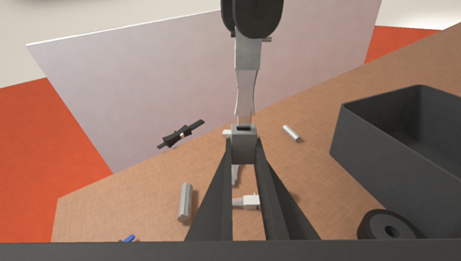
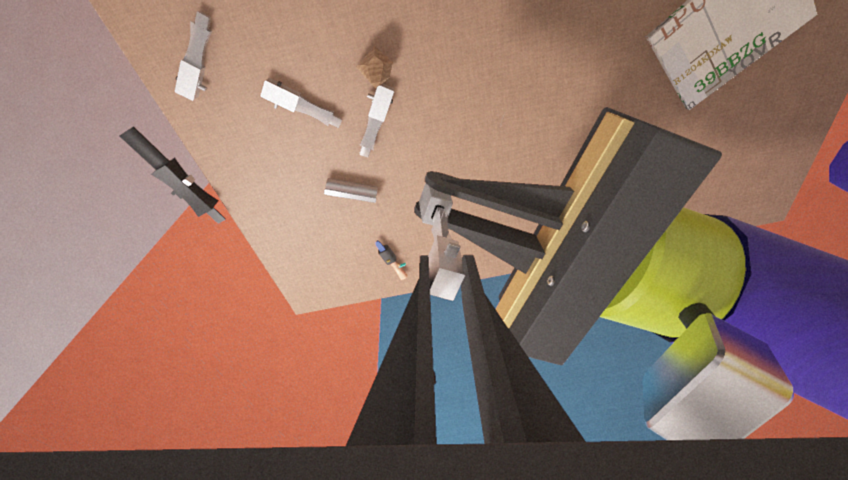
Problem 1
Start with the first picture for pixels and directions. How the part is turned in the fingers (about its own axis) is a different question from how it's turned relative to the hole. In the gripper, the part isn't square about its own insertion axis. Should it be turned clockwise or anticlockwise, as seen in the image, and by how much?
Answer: anticlockwise, 19°
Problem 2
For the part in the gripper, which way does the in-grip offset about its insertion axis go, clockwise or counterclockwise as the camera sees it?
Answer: clockwise
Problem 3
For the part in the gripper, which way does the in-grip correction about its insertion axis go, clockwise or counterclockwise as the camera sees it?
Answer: counterclockwise
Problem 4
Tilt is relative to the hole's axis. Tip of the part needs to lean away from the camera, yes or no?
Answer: Yes
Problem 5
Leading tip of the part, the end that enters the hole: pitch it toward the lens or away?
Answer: Away
